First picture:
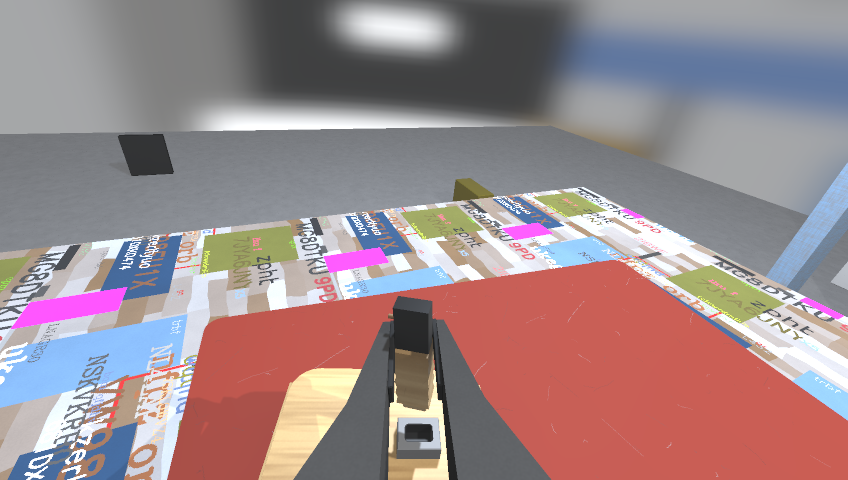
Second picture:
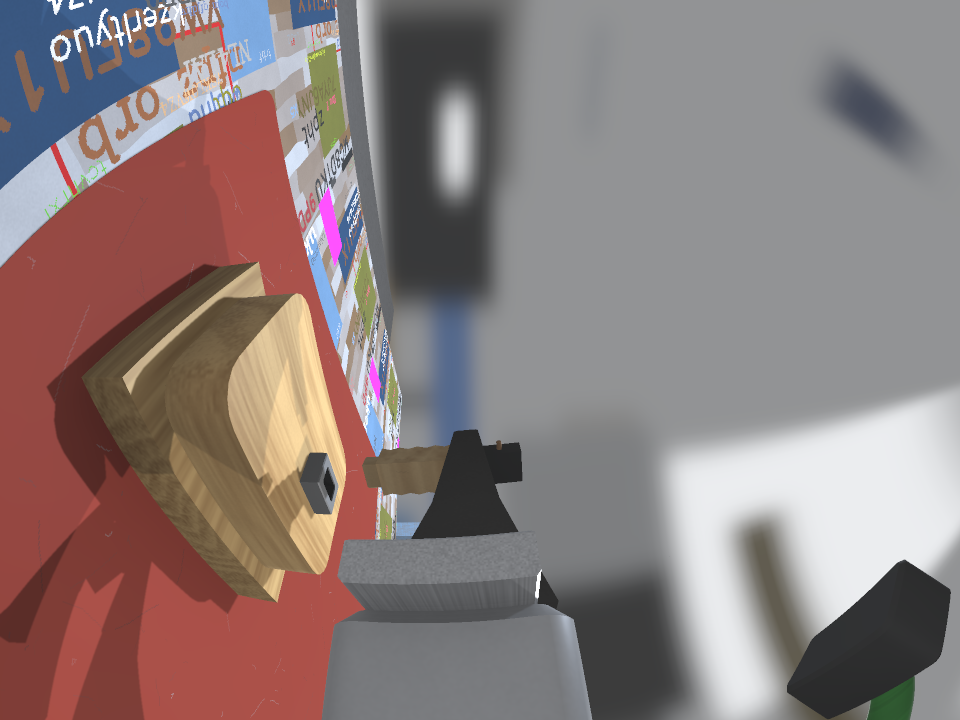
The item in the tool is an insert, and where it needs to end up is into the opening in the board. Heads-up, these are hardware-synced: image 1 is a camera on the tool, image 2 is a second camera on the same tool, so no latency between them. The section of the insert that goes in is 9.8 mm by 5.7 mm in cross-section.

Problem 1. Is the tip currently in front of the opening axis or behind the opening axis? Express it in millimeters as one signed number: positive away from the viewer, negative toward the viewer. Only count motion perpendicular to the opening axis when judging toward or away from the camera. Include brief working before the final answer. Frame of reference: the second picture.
The second picture: tip at (366, 472), opening at (329, 484)
The first picture: tip at (415, 403), opening at (418, 432)
Let g be the gap along the axis, d the offset away from the second picture's camera, and s the offset downward in the second picture
s ≈ -4.6 mm
In the second picture it looks 13.1 mm out along the axis: 0.94 g + 0.33 d + 0.01 s = 13.1
In the first picture it looks -2.8 mm across the axis (right is positive): 0.64 d + 0.77 s = -2.8
Solving: g = 13.6 mm, d = 1.2 mm
Answer: 1.2
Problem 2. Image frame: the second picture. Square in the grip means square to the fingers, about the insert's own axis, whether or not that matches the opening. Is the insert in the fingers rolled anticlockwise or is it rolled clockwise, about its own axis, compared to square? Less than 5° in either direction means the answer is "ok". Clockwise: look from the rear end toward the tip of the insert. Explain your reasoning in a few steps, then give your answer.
Across its tip, its midline runs from (363, 461) to (369, 483)
Square in the fingers, that would run from (363, 463) to (370, 481)
So it's rolled about 16° clockwise
Answer: clockwise
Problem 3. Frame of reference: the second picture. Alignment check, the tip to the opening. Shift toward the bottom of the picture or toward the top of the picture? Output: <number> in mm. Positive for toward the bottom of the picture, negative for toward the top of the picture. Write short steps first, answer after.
Tip at (366, 472), opening at (329, 484)
Gap along the axis ≈ 13.5 mm
Pushed straight in, it lands at (330, 471)
Its miss has a component of 12.9 px toward the top of the picture
Scale that way ≈ 2.79 px/mm
Offset = 12.9 / 2.79 = 4.6 mm
Answer: 4.6
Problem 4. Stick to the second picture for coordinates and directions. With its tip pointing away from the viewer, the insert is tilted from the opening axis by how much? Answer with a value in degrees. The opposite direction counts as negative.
5
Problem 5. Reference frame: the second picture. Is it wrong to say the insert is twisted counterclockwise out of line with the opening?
Yes
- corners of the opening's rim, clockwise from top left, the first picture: (405, 424), (431, 424), (432, 441), (405, 441)
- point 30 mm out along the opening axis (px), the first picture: (425, 385)
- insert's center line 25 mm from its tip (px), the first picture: (414, 362)
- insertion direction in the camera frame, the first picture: [-0.09, 0.86, 0.50]
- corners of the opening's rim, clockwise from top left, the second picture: (327, 466), (335, 486), (331, 501), (323, 481)
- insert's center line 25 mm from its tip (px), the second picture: (437, 469)
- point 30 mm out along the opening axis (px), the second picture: (413, 486)
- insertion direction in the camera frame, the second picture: [-1.00, 0.02, -0.07]
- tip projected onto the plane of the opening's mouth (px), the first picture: (413, 422)
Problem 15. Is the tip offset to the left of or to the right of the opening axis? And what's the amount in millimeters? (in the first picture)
left, 2.7 mm
